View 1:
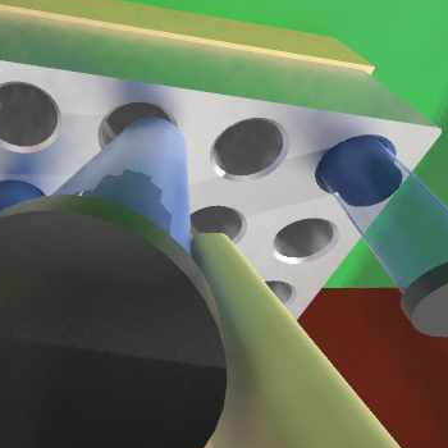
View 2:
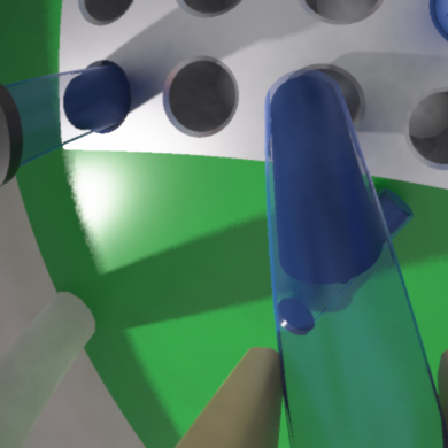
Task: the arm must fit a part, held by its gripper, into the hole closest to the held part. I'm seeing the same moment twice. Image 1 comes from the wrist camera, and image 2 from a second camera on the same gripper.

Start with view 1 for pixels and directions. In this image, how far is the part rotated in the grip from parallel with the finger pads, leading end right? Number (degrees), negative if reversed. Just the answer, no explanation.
11
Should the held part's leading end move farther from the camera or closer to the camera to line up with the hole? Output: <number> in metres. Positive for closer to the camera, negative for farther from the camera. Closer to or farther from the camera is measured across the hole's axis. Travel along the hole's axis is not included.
0.004
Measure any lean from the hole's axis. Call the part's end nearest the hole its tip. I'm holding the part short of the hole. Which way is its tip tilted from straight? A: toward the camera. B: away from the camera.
B
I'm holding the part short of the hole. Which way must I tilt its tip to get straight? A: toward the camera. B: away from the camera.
A
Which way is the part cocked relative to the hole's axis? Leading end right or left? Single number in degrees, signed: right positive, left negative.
7
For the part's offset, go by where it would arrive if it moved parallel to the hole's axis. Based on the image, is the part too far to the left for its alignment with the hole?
No
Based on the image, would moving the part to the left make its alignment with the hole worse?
No
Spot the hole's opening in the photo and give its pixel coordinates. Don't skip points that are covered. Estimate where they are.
[137, 135]
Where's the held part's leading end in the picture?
[151, 151]
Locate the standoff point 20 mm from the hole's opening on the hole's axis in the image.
[141, 163]
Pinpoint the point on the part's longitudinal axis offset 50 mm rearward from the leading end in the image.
[138, 181]
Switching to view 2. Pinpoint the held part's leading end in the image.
[303, 102]
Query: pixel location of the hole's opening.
[320, 107]
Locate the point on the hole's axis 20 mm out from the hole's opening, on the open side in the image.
[315, 113]
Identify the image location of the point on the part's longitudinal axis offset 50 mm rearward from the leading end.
[320, 195]
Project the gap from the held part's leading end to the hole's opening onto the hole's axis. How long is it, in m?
0.008 m
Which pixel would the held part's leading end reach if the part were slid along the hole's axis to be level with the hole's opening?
[306, 100]
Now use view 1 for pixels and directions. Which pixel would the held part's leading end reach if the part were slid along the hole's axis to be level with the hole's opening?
[150, 141]
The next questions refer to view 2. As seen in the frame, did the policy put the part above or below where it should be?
Above
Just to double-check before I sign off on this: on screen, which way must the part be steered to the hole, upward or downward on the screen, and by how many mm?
Downward, 3 mm
